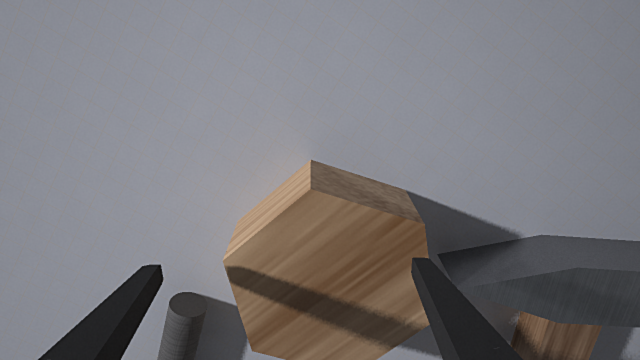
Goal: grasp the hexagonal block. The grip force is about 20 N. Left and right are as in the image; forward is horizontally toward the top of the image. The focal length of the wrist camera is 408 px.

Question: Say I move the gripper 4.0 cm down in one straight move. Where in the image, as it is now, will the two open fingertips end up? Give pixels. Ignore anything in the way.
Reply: (195, 216) and (389, 211)

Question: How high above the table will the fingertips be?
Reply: 0.4 cm

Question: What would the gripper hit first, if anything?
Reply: The hexagonal block

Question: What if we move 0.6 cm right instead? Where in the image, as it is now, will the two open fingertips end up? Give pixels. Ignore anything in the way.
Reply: (181, 271) and (430, 265)

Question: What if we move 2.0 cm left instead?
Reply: (97, 271) and (347, 265)

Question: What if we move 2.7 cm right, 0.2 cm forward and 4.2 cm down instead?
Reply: (263, 209) and (454, 204)

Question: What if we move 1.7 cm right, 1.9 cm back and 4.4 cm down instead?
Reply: (243, 251) and (425, 246)

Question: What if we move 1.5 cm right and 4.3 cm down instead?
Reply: (235, 212) and (424, 207)
